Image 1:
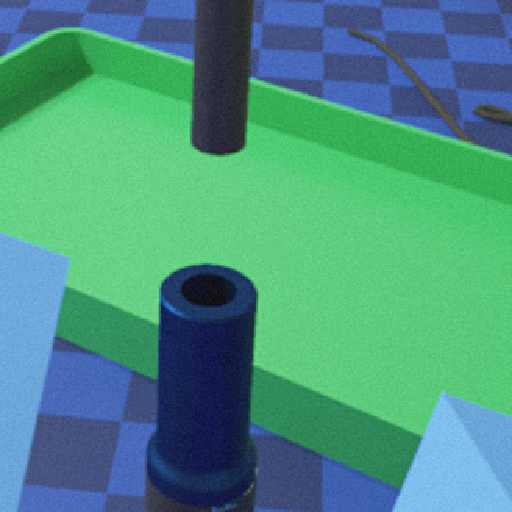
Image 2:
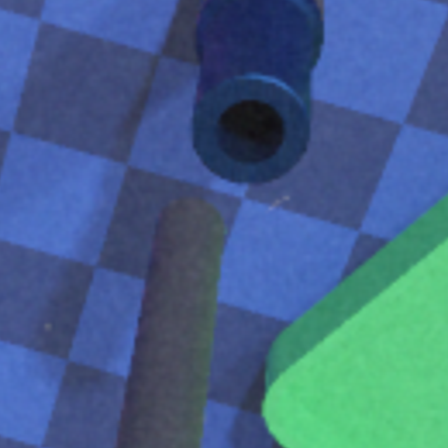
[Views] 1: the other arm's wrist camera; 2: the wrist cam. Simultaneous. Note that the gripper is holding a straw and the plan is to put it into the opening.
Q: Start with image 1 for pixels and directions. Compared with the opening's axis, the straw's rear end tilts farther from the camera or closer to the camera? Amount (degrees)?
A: 0°
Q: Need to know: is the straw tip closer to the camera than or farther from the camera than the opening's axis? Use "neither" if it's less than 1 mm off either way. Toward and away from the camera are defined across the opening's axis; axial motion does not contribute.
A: Closer
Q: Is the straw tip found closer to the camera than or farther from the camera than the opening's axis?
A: Closer
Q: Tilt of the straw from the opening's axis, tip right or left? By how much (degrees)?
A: 0°
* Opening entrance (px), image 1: [208, 290]
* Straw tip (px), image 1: [218, 142]
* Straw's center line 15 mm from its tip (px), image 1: [222, 48]
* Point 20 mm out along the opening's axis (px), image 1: [213, 182]
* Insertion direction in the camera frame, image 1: [-0.01, 0.89, 0.45]
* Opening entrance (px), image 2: [250, 132]
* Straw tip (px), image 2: [190, 228]
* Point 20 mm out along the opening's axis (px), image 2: [244, 198]
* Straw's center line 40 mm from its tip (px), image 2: [163, 413]
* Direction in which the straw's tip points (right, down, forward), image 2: [0.16, -0.55, 0.82]
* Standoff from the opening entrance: 3.0 cm
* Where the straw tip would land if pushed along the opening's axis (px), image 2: [205, 125]
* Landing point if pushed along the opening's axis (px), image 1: [210, 312]
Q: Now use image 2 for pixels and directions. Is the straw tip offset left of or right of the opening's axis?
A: Left
